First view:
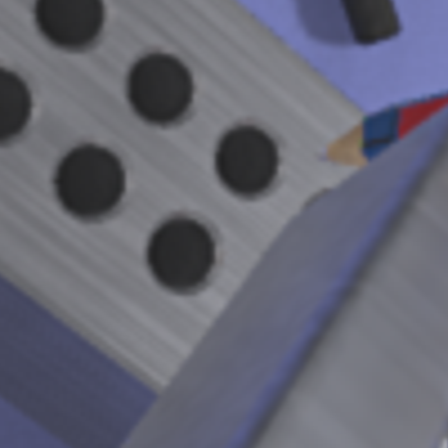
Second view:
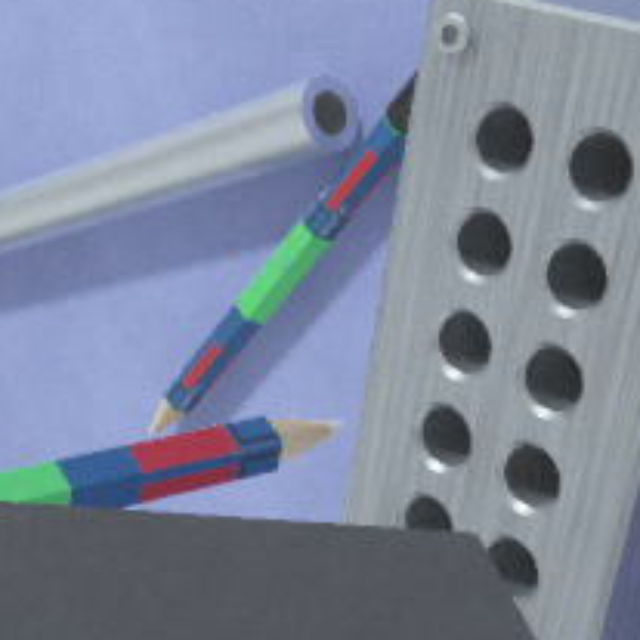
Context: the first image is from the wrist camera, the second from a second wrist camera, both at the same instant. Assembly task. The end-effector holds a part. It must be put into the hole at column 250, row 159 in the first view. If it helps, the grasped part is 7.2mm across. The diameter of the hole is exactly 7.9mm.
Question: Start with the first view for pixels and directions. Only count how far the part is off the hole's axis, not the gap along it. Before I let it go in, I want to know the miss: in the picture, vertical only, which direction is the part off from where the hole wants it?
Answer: Down
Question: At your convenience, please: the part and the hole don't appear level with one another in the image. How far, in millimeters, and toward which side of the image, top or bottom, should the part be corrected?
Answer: Toward the top, 1.4 mm
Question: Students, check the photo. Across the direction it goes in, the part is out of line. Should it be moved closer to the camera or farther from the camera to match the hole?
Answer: Farther
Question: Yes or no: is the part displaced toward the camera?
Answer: Yes
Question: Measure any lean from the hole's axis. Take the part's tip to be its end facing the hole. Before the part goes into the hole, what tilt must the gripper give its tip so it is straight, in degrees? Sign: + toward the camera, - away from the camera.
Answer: -3°
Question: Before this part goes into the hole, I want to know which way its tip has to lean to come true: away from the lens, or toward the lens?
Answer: Away from the lens
